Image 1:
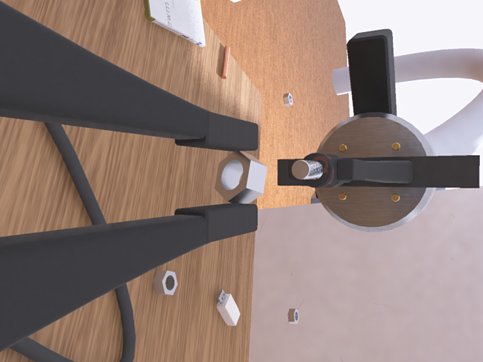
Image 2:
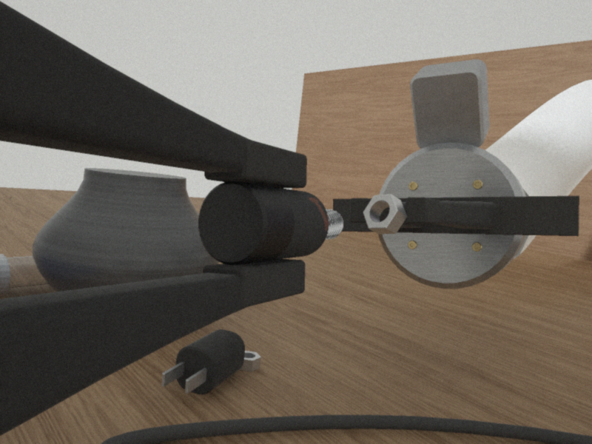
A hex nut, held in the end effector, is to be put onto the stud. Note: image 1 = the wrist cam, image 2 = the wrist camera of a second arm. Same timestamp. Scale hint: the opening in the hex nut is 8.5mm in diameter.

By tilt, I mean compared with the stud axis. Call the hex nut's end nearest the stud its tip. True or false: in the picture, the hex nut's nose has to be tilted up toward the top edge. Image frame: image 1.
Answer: True
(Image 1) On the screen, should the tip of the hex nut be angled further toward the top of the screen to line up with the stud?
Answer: Yes
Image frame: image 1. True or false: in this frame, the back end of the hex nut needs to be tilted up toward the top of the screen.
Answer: False
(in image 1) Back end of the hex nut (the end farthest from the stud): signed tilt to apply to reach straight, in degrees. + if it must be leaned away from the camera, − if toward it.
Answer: -18°
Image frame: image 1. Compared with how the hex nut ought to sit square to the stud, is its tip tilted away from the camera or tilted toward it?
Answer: Toward it
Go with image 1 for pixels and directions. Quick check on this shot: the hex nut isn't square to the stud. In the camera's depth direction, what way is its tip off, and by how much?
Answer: Toward the camera, 18°
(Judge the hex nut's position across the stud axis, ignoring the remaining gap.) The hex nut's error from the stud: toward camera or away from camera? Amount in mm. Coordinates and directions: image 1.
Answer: Toward camera, 4.9 mm.
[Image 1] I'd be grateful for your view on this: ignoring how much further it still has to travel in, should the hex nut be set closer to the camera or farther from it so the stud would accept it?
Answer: farther
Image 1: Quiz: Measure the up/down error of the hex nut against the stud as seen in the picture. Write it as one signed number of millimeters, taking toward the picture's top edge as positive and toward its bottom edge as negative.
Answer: -4.1 mm
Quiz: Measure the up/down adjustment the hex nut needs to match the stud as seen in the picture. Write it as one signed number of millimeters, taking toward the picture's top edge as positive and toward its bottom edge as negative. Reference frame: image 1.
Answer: +4.1 mm
